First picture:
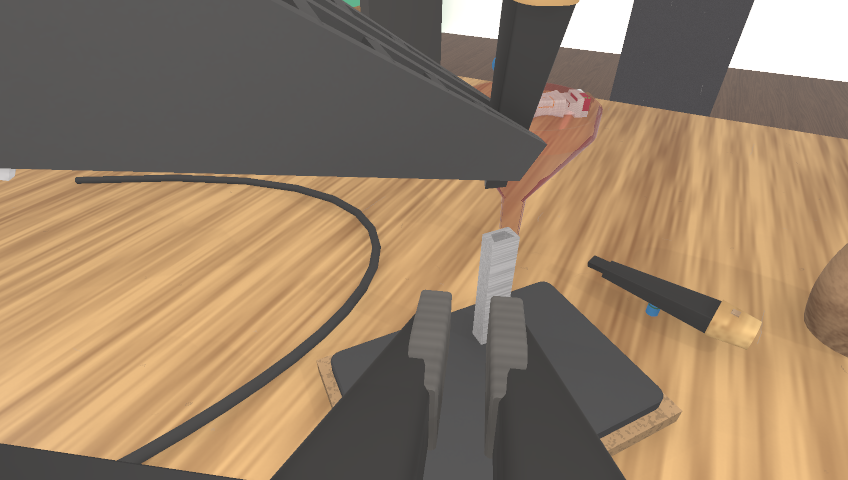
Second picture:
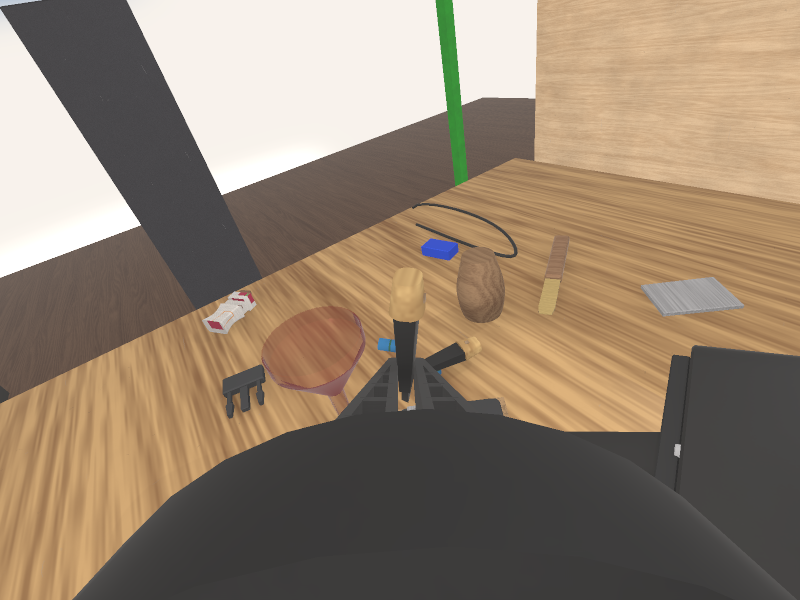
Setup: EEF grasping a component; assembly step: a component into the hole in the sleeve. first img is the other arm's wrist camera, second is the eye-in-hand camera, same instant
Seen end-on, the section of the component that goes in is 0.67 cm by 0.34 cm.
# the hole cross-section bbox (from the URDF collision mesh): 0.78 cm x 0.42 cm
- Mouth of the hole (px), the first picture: (501, 235)
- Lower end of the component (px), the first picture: (493, 184)
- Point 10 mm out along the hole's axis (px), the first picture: (504, 209)
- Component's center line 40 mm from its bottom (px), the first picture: (526, 50)
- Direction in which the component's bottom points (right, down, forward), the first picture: [-0.07, 0.69, 0.72]
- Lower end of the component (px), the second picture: (406, 396)
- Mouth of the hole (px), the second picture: (413, 414)
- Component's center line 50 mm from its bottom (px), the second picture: (407, 312)
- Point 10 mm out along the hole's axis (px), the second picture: (410, 401)
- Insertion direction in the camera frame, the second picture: [0.19, 0.79, 0.58]
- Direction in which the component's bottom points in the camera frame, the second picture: [0.00, 0.80, 0.60]
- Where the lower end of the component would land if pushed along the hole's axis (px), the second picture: (413, 422)
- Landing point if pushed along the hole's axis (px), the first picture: (487, 239)
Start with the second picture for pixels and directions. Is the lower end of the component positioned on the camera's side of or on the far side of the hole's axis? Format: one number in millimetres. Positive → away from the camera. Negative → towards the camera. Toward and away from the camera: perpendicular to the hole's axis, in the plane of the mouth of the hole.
-4.7
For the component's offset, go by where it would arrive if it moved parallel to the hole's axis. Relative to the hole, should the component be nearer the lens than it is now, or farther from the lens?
Farther
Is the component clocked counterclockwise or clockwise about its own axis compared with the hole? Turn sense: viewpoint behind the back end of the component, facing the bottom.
Clockwise
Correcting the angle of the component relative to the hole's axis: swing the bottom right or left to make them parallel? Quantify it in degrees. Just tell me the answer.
Right, 10.6 deg
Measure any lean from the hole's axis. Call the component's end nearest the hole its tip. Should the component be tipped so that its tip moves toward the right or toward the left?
Its tip should move toward the right.
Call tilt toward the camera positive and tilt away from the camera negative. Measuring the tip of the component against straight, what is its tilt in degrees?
-2.7°
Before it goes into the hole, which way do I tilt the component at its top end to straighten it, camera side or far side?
Far side
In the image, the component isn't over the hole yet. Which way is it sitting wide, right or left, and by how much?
Left, 1.4 mm
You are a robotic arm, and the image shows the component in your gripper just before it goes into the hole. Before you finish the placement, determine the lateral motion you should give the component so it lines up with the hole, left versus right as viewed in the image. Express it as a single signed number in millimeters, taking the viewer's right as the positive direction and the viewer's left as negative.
+1.4 mm
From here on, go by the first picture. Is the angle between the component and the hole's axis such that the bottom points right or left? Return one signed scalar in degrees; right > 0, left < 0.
-6.1
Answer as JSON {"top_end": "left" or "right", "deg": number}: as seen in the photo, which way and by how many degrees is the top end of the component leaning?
{"top_end": "right", "deg": 6.1}
